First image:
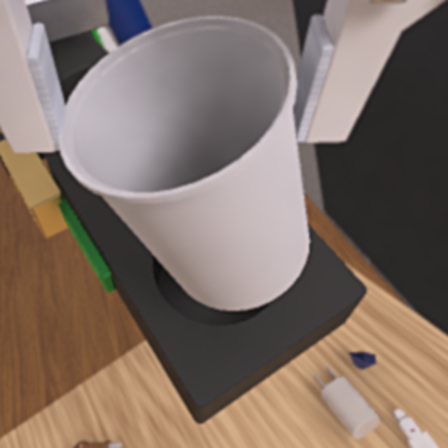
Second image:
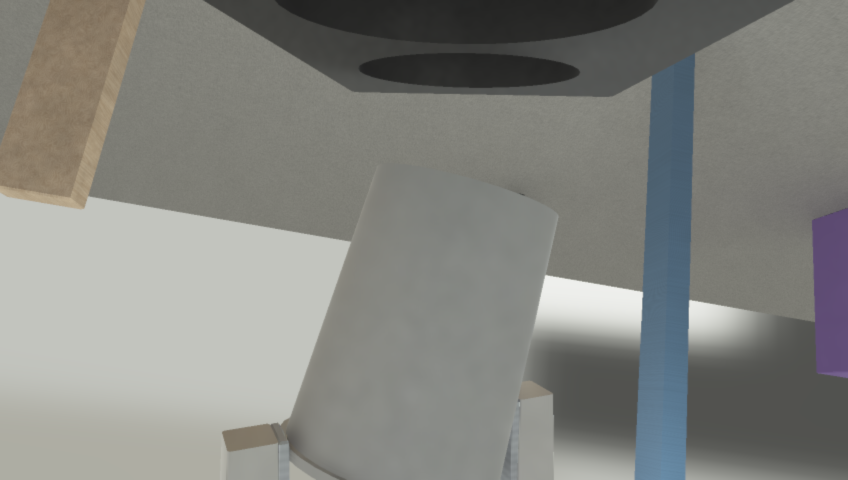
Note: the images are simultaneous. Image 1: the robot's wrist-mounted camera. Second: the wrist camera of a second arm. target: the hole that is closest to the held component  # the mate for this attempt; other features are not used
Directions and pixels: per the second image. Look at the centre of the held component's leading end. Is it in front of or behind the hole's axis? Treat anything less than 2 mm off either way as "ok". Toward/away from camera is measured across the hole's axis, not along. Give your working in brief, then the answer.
The second image: leading end at (466, 193), hole at (467, 73)
The first image: leading end at (237, 243), hole at (217, 262)
Let g be the gap along the axis, d the offset away from the second image's camera, and s the offset to the right in the second image
s ≈ 0.7 mm
In the second image it looks 27.3 mm out along the axis: 0.99 g + 0.15 d = 27.3
In the first image it looks 6.5 mm out along the axis: 0.45 g - 0.7 d + 0.56 s = 6.5
Solving: g = 26.3 mm, d = 8.2 mm
Answer: Behind
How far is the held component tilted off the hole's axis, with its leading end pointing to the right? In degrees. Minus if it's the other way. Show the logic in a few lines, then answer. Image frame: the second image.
Leading end at (466, 193)
50 mm back along its center line: (408, 399)
If it were straight, that would be at (459, 396)
The difference has a component of 49.3 px to the left
At about 4.18 px/mm, that's 49.3 / 4.18 = 11.8 mm
Its back end leans asin(11.8 / 50) = 14° that way, so its leading end points to the right
Answer: 14
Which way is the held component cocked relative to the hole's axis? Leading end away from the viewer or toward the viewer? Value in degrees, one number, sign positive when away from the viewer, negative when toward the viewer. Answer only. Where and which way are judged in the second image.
11
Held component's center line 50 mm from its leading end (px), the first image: (190, 140)
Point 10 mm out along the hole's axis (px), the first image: (218, 249)
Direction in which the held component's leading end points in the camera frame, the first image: [0.31, 0.58, 0.75]
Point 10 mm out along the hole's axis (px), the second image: (466, 120)
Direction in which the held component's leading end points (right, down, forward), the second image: [0.28, -0.96, 0.05]
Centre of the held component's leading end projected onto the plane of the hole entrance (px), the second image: (470, 79)
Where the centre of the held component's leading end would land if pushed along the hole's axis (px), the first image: (231, 279)
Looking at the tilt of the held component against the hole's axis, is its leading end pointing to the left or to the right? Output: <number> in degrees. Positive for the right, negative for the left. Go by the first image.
17
